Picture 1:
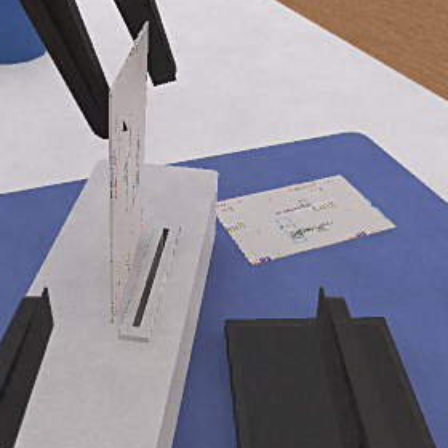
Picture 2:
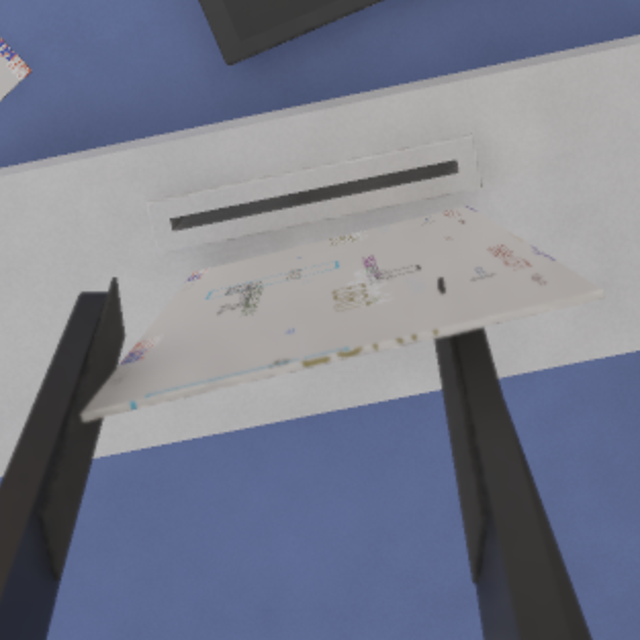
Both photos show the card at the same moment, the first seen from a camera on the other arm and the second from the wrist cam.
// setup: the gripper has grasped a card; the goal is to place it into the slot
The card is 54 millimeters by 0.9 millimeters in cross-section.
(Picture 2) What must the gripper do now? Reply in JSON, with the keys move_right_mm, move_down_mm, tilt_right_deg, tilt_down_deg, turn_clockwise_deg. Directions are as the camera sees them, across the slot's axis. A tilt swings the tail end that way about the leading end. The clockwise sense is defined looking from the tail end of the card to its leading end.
{"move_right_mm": -3.1, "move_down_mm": -8.7, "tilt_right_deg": 1, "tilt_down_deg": 3, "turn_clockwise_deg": 2}

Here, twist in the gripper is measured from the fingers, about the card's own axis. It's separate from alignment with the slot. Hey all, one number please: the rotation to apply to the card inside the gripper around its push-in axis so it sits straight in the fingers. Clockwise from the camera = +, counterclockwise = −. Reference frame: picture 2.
14°

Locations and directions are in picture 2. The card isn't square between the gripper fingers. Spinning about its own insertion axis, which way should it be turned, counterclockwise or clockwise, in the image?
clockwise
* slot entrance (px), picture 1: [152, 273]
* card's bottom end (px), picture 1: [128, 271]
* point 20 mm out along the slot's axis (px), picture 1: [151, 231]
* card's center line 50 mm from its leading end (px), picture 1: [129, 158]
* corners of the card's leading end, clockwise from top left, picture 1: [139, 230], [141, 230], [114, 321], [111, 320]
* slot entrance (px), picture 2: [313, 195]
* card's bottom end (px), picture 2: [330, 241]
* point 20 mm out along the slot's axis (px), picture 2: [314, 212]
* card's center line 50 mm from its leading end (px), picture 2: [334, 290]
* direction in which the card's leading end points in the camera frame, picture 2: [0.02, -0.08, 1.00]
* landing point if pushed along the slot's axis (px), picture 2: [330, 240]
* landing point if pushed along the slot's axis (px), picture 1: [128, 272]

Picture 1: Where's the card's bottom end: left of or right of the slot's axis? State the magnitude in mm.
left, 9 mm

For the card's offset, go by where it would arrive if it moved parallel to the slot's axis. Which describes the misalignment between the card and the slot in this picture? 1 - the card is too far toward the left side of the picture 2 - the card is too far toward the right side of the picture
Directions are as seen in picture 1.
1

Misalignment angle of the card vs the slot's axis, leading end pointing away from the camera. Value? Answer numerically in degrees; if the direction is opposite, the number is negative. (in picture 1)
+1
